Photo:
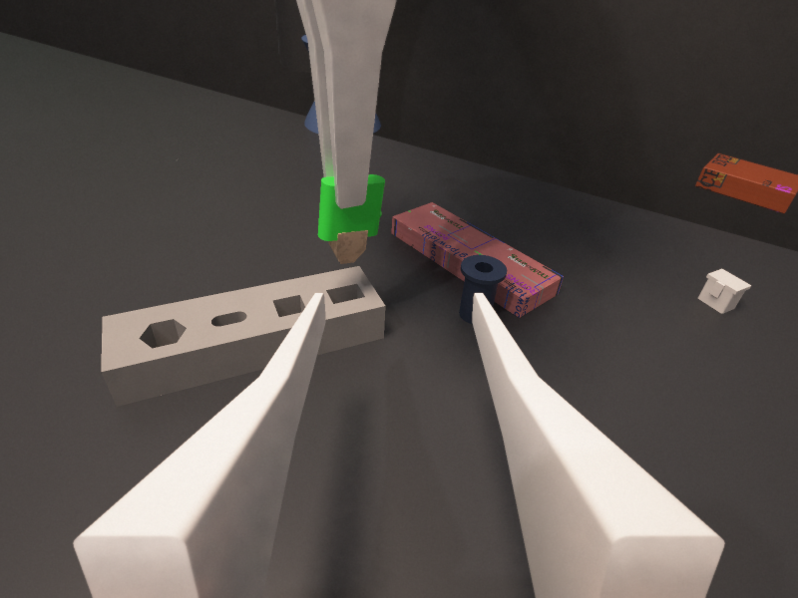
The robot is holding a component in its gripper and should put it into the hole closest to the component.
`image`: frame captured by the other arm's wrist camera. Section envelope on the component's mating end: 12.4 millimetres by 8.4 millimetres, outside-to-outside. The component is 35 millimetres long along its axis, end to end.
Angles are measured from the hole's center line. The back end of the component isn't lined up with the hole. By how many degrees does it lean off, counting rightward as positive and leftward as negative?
+6°
